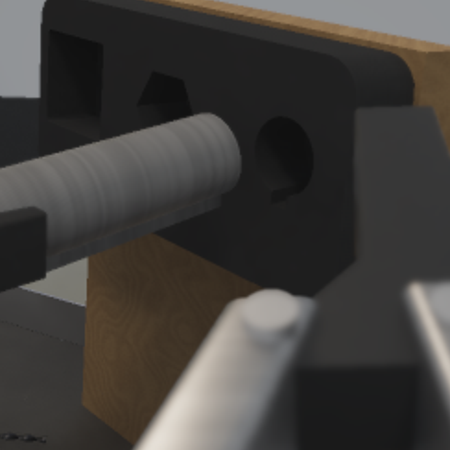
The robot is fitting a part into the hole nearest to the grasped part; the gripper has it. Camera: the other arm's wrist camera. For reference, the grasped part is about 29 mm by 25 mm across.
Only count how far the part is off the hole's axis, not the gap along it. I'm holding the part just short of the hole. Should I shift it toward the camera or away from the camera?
I should shift it toward the camera.

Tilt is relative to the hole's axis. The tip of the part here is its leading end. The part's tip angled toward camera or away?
toward

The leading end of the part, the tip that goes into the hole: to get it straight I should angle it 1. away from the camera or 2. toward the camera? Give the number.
1

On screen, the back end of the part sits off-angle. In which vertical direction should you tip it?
Up

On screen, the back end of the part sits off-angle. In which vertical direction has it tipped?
Down

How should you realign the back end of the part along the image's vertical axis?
Tilt it up

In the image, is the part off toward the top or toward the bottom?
Top

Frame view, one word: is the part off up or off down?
up

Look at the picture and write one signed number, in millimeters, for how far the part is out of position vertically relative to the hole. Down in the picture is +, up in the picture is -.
-4.7 mm
